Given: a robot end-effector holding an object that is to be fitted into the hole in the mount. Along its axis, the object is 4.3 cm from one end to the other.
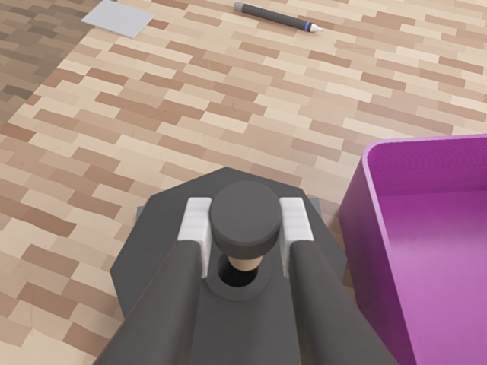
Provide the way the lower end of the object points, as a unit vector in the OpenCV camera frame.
[0.00, 0.52, 0.85]
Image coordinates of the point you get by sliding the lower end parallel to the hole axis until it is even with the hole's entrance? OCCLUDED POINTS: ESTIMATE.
(245, 259)
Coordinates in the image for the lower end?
(245, 254)
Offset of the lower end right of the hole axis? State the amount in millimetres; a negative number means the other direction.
4
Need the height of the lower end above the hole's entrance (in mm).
7
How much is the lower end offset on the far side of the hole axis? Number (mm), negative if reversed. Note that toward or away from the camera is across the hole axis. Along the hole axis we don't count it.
3
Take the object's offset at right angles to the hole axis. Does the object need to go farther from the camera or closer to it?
Closer to the camera, by 3 mm.
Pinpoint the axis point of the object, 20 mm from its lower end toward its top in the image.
(245, 236)
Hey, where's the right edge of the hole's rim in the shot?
(258, 266)
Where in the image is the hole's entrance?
(237, 266)
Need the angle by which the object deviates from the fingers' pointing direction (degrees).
57
